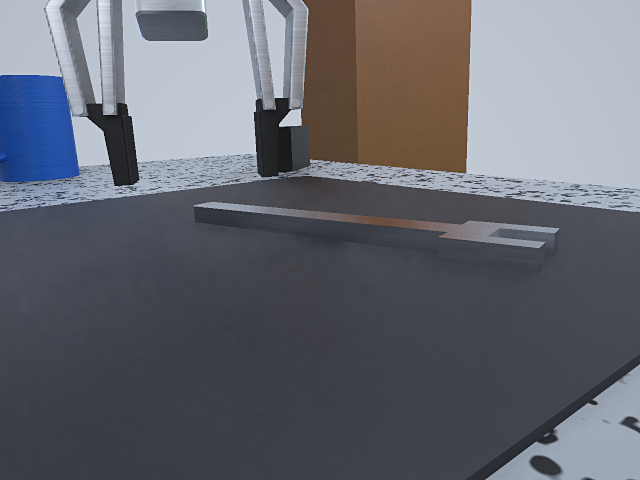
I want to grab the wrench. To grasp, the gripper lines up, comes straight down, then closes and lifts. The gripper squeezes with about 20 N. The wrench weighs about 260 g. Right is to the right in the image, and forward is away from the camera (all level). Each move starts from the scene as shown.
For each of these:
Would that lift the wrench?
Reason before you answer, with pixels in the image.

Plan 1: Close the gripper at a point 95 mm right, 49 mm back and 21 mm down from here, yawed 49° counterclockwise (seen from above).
Open fingertips: [341, 242] and [397, 214]
Their height above the table: 3 mm
Way in: clear.
The fingers overlap it by 6 mm from their tips.
Width at the pads: 15 mm
Once gripped, the pads press on it head-on.
Weight: about 260 g
Center of mass: [351, 228], 6 mm horizontally from the middle of where it's gripped
The pads can hold that.
Answer: Yes.

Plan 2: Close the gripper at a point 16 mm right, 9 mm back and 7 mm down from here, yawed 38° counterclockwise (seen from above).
Open fingertips: [173, 201] and [270, 184]
Their height above the table: 18 mm
Way in: clear.
Between the pads: nothing. They close 8 mm short of it.
Answer: No.
